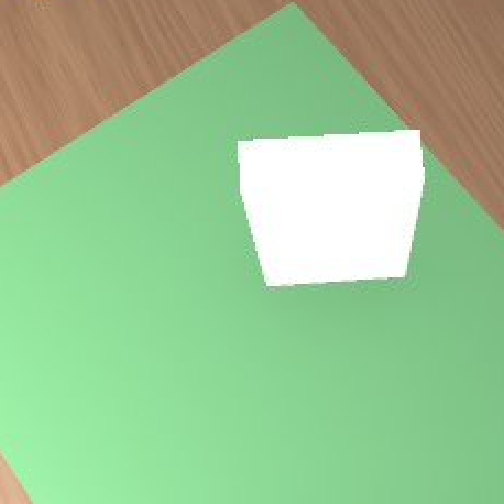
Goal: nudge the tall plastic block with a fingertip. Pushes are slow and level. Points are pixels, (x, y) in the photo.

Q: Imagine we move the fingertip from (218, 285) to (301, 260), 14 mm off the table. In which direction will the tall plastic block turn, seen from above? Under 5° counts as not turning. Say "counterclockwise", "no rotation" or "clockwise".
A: no rotation
